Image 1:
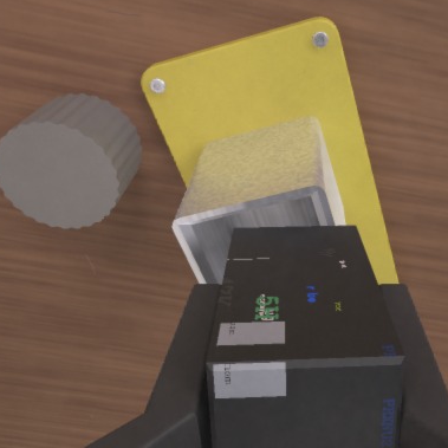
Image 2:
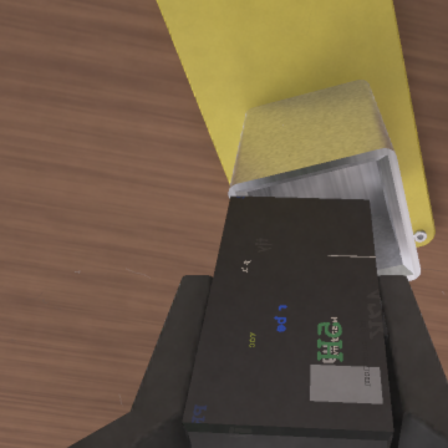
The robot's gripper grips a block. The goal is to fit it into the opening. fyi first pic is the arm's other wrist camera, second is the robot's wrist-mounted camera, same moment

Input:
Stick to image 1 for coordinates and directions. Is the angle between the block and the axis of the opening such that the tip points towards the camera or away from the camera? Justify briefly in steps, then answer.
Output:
Tip at x=295, y=278
30 mm back along its center line: x=301, y=364
If it were straight, that would be at x=294, y=385
The difference has a component of 19.6 px towards the camera
At about 3.68 px/mm, that's 19.6 / 3.68 = 5.3 mm
Its tail end leans asin(5.3 / 30) = 10° that way, so its tip points away from the camera
So: away
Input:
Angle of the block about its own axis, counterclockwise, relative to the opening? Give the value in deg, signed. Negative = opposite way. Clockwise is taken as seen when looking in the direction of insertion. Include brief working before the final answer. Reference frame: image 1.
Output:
Across its tip, its midline runs from x=239, y=280 to x=350, y=277
Matched to the opening, that would run from x=242, y=293 to x=348, y=263
So it's rolled about 16° clockwise
So: -16
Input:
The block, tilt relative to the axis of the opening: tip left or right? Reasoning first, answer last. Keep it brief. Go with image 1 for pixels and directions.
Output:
Tip at x=295, y=278
30 mm back along its center line: x=301, y=364
If it were straight, that would be at x=294, y=385
The difference has a component of 5.7 px right
At about 5.38 px/mm, that's 5.7 / 5.38 = 1.1 mm
Its tail end leans asin(1.1 / 30) = 2° that way, so its tip points left
So: left
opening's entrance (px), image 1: x=268, y=264
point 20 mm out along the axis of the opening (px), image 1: x=262, y=324
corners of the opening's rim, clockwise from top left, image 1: x=189, y=229, x=311, y=200, x=341, y=296, x=231, y=319
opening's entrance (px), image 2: x=328, y=234
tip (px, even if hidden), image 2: x=299, y=242
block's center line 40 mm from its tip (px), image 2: x=290, y=428
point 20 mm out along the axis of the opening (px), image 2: x=334, y=296
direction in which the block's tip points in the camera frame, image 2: [0.05, -0.61, 0.79]
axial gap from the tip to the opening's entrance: 4.1 mm
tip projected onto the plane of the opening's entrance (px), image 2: x=299, y=230
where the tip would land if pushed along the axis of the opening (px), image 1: x=295, y=267
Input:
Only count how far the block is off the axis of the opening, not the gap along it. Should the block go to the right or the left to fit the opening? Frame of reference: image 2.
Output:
It should go to the right.
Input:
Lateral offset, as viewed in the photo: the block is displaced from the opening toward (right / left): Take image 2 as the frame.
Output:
Left
